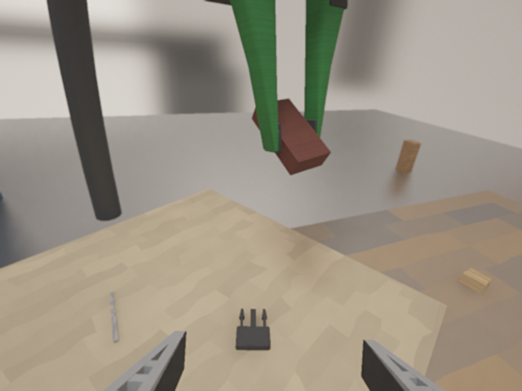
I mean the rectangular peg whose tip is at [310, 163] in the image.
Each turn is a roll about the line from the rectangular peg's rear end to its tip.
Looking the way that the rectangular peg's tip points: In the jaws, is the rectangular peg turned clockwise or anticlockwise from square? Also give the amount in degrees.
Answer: clockwise, 5.2°
